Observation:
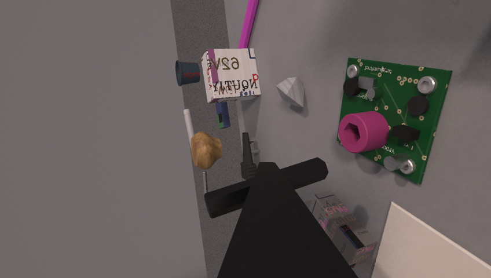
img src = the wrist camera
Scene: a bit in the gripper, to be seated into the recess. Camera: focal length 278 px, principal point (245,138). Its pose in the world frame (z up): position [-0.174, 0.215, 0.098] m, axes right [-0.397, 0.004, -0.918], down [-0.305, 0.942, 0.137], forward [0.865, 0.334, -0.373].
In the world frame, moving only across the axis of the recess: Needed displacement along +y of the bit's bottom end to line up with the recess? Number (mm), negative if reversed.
-10.5
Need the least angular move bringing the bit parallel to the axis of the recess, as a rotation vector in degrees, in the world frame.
[9, -3, 0]
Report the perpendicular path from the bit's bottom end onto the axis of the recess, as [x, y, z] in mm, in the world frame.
[4.1, -10.5, 0.0]
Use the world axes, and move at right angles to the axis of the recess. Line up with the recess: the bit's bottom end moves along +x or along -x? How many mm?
4.1 mm +x
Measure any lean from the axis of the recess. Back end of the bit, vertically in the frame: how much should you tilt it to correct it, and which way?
6°, up
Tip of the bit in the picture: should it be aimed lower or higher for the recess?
lower
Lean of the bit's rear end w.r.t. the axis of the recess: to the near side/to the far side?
Far side
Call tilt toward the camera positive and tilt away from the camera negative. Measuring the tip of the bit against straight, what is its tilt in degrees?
+7°
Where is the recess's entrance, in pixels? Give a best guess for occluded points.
(351,133)
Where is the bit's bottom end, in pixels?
(322,167)
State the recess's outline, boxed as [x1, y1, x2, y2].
[343, 122, 359, 144]
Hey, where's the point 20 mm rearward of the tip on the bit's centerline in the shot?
(276,183)
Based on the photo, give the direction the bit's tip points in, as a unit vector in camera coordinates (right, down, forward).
[0.93, -0.26, 0.27]
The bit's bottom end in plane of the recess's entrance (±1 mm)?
No
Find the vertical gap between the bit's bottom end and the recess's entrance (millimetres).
16.9
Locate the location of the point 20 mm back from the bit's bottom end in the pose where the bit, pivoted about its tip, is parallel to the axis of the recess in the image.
(277,177)
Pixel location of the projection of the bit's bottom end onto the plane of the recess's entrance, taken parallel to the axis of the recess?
(355,160)
